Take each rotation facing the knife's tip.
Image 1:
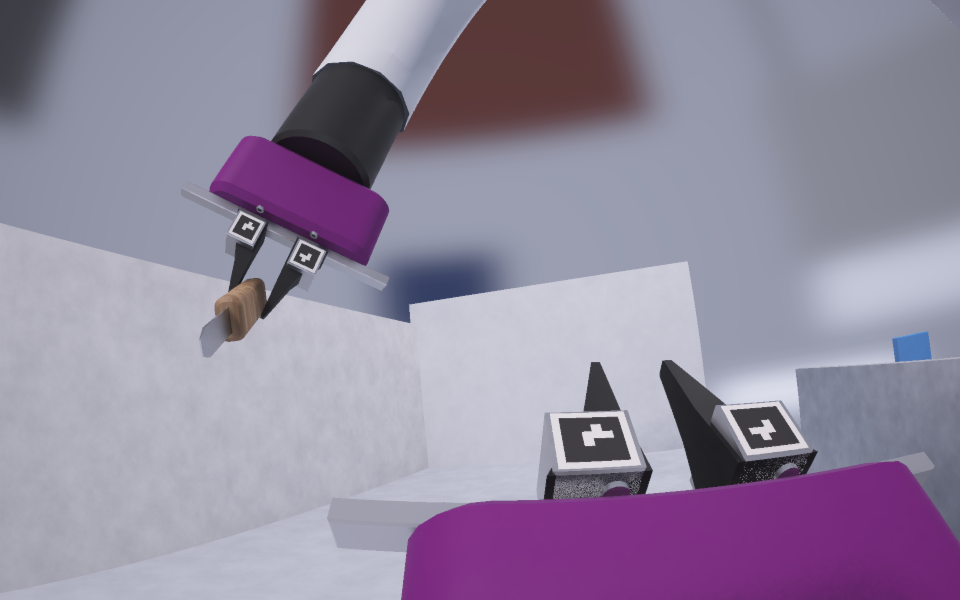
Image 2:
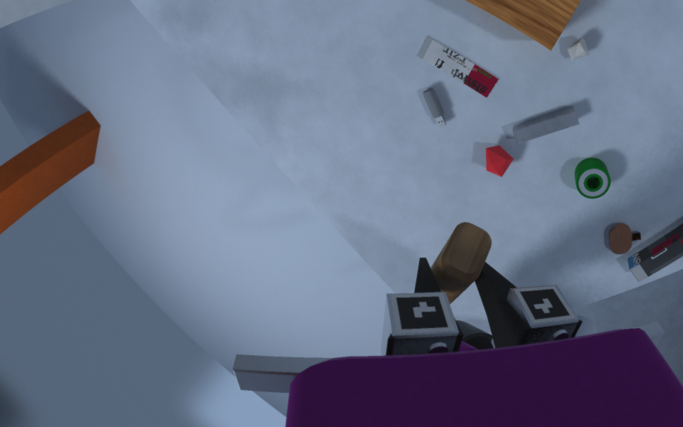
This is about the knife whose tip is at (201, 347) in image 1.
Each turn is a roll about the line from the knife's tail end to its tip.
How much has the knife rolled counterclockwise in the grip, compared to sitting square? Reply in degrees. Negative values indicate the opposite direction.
31
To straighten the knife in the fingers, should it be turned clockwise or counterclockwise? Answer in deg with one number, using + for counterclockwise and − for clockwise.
-31
